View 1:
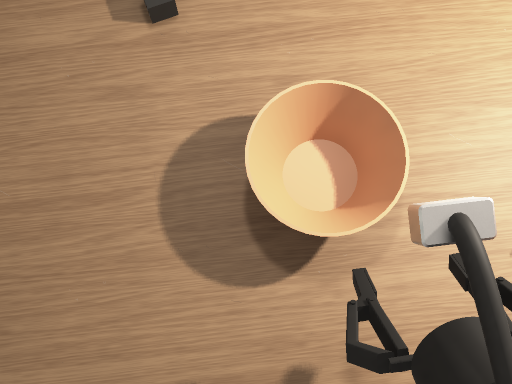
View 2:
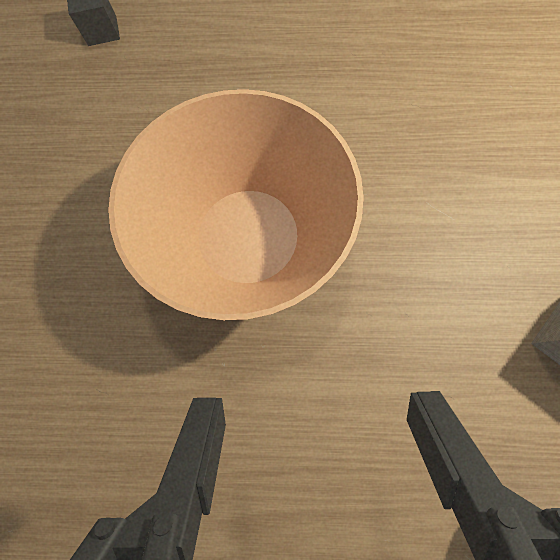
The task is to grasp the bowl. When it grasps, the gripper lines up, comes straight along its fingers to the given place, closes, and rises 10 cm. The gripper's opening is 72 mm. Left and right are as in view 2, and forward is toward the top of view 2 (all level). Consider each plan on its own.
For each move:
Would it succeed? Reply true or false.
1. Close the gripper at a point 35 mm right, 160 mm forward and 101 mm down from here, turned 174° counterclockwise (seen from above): false
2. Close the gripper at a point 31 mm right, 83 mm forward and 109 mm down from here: false
